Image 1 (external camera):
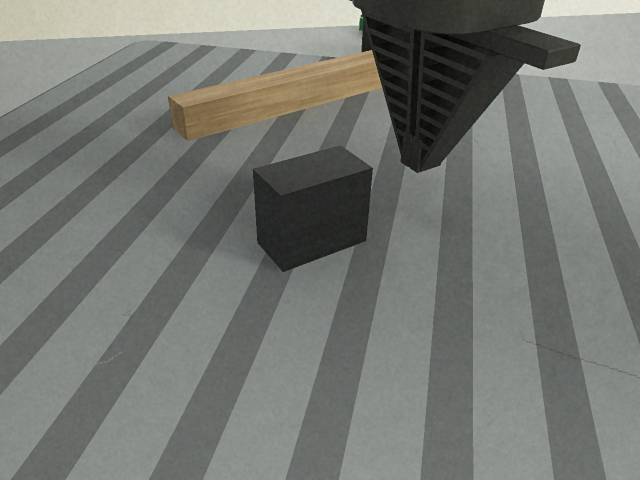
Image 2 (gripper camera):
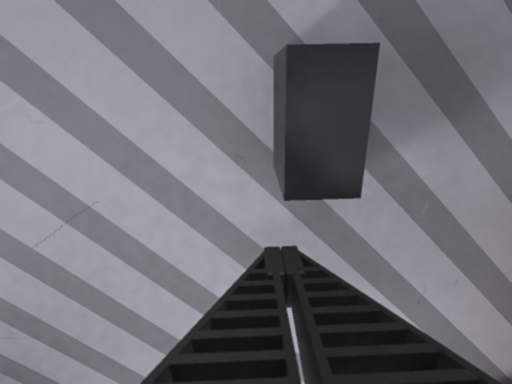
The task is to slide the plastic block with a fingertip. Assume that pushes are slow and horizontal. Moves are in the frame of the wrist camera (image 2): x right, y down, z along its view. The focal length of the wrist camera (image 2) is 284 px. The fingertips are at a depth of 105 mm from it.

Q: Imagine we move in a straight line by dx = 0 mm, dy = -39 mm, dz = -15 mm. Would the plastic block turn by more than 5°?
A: Yes

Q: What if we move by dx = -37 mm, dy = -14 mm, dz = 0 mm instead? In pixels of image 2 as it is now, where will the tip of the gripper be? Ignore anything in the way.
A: [181, 225]

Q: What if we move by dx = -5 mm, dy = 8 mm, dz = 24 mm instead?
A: [265, 266]

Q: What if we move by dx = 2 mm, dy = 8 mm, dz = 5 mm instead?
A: [283, 279]

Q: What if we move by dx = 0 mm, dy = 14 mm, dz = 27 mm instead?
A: [275, 277]

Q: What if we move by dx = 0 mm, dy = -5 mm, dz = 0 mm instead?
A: [280, 250]
